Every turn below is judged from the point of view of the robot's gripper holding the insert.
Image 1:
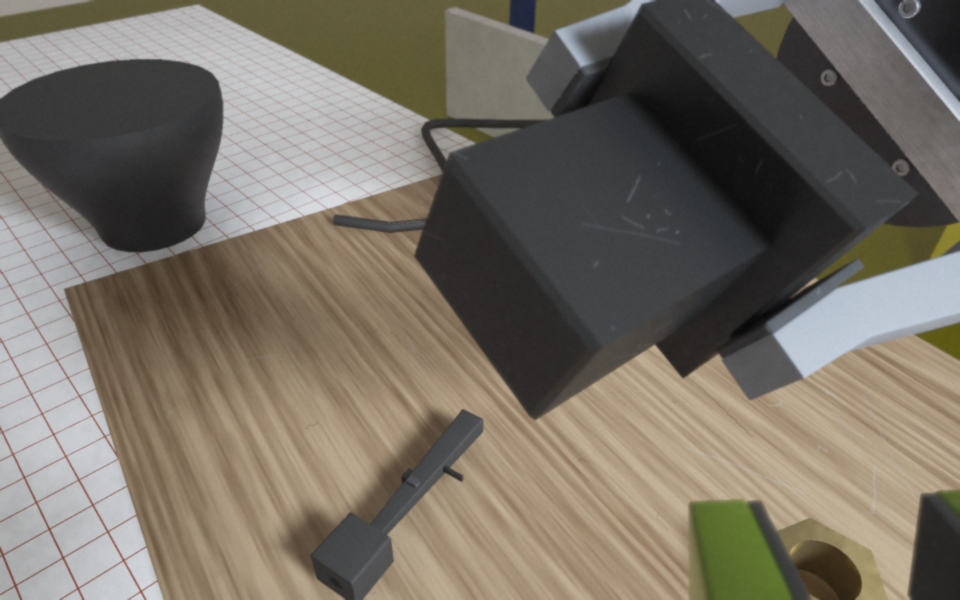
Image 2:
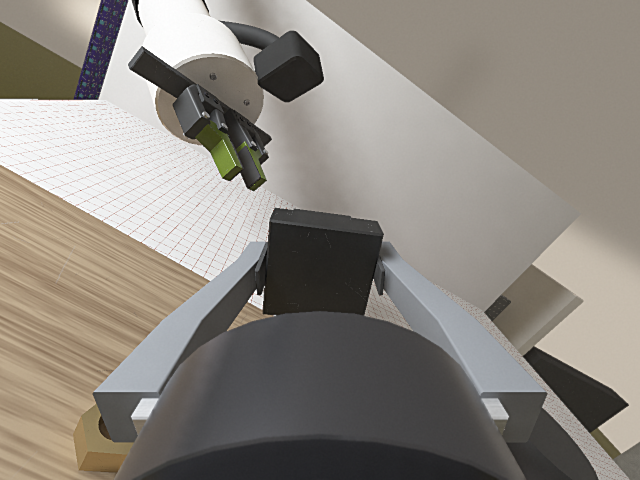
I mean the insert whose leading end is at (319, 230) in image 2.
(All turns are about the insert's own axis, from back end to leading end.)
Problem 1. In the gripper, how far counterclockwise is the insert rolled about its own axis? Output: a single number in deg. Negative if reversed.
-7.8

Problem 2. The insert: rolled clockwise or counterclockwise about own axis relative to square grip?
Clockwise
